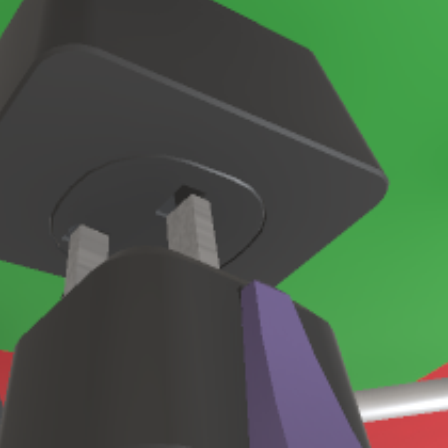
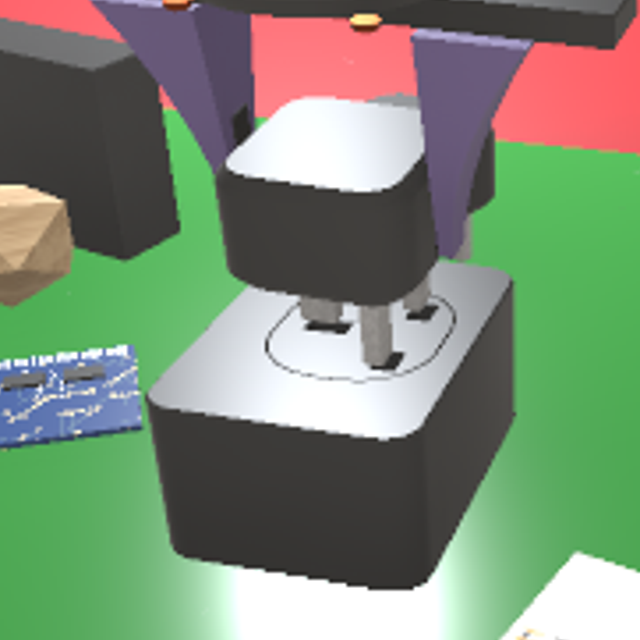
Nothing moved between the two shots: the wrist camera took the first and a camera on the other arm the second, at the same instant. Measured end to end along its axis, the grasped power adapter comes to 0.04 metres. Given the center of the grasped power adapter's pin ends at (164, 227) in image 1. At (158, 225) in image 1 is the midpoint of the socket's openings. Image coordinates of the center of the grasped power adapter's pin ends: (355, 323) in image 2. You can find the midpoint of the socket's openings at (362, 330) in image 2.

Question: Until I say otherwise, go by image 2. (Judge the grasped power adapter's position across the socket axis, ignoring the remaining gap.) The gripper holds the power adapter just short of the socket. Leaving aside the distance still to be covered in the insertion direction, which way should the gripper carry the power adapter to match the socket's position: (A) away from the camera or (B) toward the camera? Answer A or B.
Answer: B
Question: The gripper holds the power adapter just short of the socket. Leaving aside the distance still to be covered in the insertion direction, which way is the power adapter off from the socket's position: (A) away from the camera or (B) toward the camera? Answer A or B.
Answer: A
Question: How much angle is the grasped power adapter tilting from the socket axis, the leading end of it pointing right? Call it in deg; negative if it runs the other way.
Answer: 1
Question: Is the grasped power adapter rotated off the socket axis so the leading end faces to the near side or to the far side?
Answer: far side
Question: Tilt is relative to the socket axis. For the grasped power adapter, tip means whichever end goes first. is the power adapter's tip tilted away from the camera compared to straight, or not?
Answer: yes
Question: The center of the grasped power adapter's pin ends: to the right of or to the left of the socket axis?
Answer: left
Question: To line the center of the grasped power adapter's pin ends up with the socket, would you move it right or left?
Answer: right
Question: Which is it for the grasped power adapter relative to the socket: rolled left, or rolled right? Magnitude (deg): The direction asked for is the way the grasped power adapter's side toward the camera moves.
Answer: 2° left
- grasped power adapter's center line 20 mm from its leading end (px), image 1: (171, 354)
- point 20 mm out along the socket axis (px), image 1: (173, 349)
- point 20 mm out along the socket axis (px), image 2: (355, 241)
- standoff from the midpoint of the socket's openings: 1.3 mm
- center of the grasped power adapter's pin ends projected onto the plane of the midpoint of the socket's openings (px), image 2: (356, 329)
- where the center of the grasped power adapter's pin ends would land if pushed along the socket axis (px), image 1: (163, 221)
